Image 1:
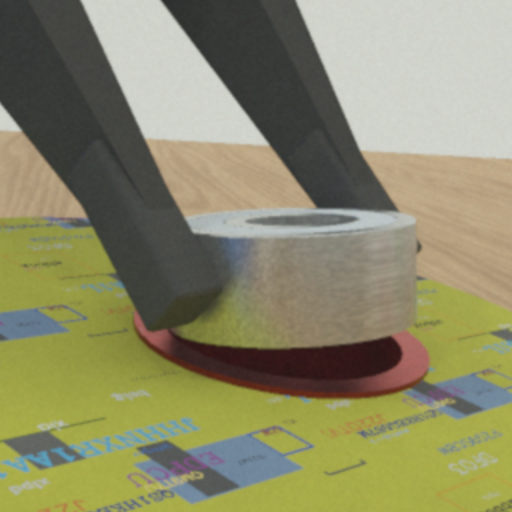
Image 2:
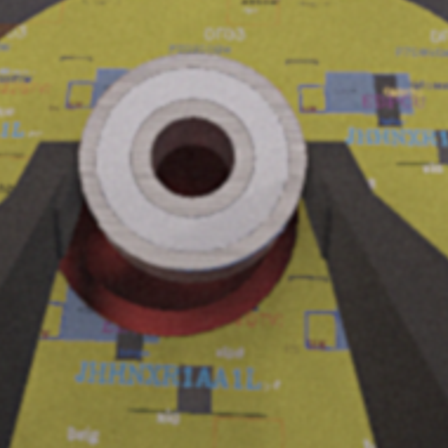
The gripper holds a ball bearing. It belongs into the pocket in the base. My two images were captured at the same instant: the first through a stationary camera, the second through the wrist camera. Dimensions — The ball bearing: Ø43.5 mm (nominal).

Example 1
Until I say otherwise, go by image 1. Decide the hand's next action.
Tilt the ball bearing's back end 11° right and 6° towards the camera, pivoting on its leading end. Move the ball bearing 1.3 mm left and 6.6 mm away from the camera. Then guide it straight in.
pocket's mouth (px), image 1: (284, 332)
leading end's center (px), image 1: (293, 319)
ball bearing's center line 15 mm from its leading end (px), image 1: (292, 234)
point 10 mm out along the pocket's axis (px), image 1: (293, 280)
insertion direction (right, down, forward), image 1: [-0.18, 0.97, 0.16]
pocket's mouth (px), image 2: (173, 212)
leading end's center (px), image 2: (192, 180)
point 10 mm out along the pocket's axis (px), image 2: (170, 192)
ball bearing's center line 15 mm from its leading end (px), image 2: (192, 160)
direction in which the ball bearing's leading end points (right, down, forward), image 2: [0.00, 0.27, 0.96]
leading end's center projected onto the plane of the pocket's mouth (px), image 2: (193, 191)
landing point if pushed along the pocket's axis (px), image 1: (289, 345)

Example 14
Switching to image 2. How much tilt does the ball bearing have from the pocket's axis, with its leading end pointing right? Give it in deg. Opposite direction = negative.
-1
